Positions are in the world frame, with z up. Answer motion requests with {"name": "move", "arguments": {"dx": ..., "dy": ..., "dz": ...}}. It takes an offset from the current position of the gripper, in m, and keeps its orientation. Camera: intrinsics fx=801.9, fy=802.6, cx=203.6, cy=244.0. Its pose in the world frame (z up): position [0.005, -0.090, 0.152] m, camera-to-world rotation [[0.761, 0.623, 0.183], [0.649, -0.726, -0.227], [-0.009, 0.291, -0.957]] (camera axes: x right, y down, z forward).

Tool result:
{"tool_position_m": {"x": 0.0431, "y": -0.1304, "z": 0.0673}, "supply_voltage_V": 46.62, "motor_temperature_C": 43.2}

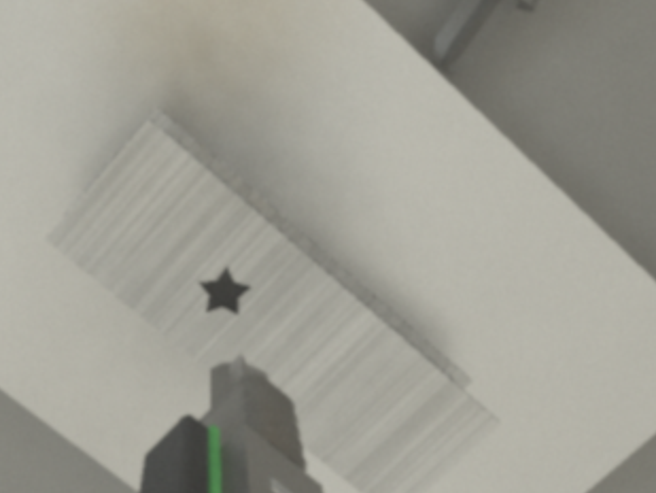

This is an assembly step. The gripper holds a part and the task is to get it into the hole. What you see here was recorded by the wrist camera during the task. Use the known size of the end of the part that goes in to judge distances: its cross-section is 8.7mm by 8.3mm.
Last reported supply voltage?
46.62 V

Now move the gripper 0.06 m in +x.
{"name": "move", "arguments": {"dx": 0.0600, "dy": 0.0000, "dz": 0.0000}}

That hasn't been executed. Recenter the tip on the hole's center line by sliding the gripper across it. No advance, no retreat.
{"name": "move", "arguments": {"dx": -0.0048, "dy": 0.0029, "dz": 0.0000}}
